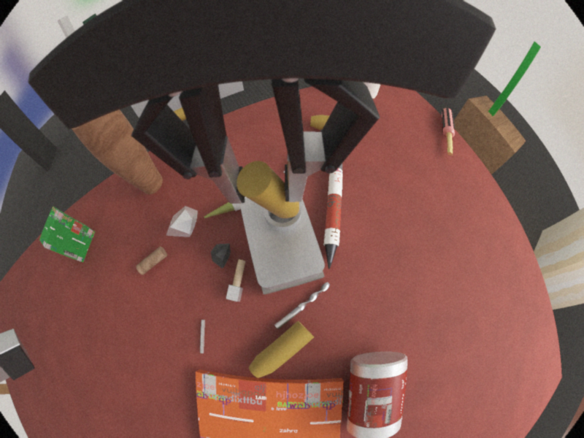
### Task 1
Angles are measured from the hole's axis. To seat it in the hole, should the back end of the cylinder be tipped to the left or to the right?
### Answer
right

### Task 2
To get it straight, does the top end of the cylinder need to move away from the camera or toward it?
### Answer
Away

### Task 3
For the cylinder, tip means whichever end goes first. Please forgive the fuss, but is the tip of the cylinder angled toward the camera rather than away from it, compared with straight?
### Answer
No

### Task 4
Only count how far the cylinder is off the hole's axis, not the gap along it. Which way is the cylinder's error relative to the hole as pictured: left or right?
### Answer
Right

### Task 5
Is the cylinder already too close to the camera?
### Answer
Yes

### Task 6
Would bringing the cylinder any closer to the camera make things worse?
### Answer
Yes
